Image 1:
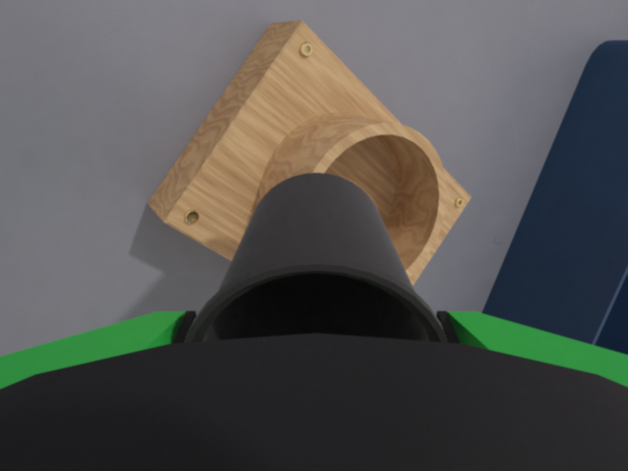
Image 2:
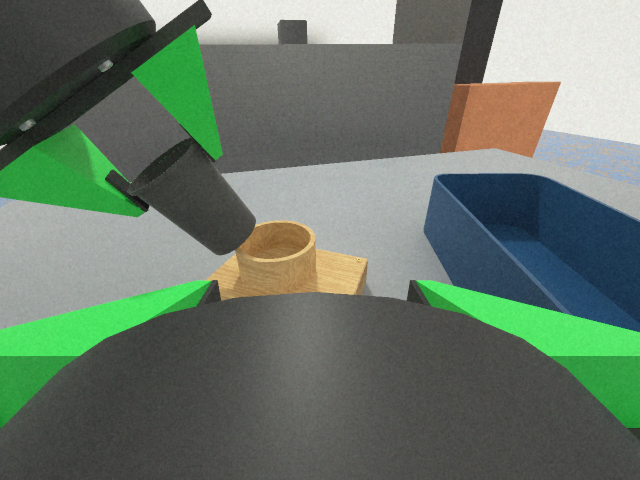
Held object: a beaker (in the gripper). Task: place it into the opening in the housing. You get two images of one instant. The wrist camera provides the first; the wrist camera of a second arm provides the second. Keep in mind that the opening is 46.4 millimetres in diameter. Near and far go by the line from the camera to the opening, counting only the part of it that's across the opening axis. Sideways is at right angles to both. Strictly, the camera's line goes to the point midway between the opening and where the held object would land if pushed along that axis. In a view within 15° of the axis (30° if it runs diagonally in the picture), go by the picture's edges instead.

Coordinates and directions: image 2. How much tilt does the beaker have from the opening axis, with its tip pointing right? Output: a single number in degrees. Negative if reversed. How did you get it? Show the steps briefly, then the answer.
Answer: Tip at [233, 233]
50 mm back along its center line: [168, 170]
If it were straight, that would be at [217, 150]
The difference has a component of 50.4 px left
At about 2.07 px/mm, that's 50.4 / 2.07 = 24.3 mm
Its rear end leans asin(24.3 / 50) = 29° that way, so its tip points right
So: 29

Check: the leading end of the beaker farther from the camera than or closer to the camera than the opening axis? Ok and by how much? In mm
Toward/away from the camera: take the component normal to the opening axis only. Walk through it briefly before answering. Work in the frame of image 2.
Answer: Image 2: tip at [233, 233], opening at [275, 238]
Image 1: tip at [316, 236], opening at [377, 215]
Let g be the gap along the axis, d the offset away from image 2's camera, and s the offset to the right in image 2
s ≈ -25.1 mm
In image 2 it looks 6.0 mm out along the axis: 0.86 g + 0.5 d + 0.04 s = 6.0
In image 1 it looks 11.2 mm across the axis (down is positive): -0.91 d - 0.42 s = 11.2
Solving: g = 8.6 mm, d = -0.7 mm
So: closer, 0.7 mm

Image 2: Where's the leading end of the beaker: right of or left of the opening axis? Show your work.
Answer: Tip at [233, 233], opening at [275, 238]
Gap along the axis ≈ 8.4 mm
Pushed straight in, it lands at [236, 245]
Its miss has a component of 39.7 px left
Scale that way ≈ 1.58 px/mm
Offset = 39.7 / 1.58 = 25.1 mm
So: left

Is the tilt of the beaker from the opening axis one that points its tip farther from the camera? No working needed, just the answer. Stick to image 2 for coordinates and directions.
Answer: yes
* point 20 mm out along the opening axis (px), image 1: [424, 237]
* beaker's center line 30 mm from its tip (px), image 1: [316, 300]
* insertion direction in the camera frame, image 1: [-0.49, -0.30, 0.82]
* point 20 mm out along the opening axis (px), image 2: [272, 210]
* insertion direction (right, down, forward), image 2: [0.03, 0.86, 0.51]
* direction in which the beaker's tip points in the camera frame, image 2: [0.47, 0.63, 0.62]
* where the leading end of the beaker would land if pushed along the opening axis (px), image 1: [300, 226]

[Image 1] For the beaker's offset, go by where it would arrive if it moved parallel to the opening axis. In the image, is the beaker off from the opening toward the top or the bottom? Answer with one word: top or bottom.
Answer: bottom

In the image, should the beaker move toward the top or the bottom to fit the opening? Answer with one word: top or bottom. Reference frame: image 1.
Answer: top

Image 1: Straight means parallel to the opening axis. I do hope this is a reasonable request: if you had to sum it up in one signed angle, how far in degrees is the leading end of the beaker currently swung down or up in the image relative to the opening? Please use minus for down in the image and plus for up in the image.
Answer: +19°

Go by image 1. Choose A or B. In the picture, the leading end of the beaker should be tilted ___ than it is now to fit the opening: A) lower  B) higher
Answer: A
